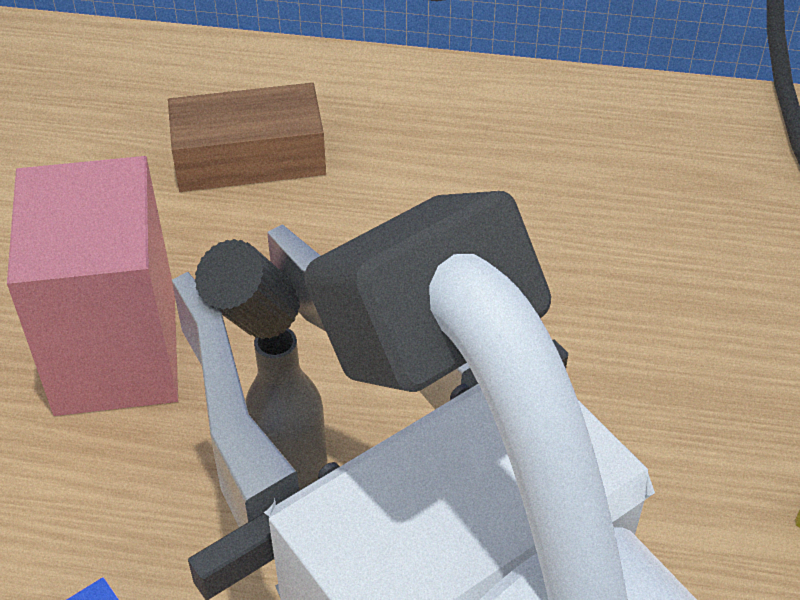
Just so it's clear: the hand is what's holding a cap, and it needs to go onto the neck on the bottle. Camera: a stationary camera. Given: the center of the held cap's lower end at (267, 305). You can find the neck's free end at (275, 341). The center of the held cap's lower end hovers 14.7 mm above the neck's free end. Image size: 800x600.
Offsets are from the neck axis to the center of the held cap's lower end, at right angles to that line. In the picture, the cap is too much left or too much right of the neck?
Too much left
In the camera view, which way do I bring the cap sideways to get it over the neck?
To the right
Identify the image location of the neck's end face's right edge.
(296, 338)
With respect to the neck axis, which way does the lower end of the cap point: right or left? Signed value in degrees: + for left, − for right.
-19
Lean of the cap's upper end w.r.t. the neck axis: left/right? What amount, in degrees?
Left, 19 degrees
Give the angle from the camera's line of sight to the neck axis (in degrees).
39 degrees
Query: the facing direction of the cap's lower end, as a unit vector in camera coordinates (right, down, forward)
[0.28, 0.31, 0.91]
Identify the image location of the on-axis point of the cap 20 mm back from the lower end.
(236, 279)
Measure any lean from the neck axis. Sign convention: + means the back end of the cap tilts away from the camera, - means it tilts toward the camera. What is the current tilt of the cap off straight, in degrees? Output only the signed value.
-20
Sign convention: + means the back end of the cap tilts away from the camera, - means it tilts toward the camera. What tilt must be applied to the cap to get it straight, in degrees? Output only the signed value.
+20
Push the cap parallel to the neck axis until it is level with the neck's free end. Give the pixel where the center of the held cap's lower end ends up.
(272, 342)
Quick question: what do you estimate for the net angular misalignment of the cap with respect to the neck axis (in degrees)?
27 degrees
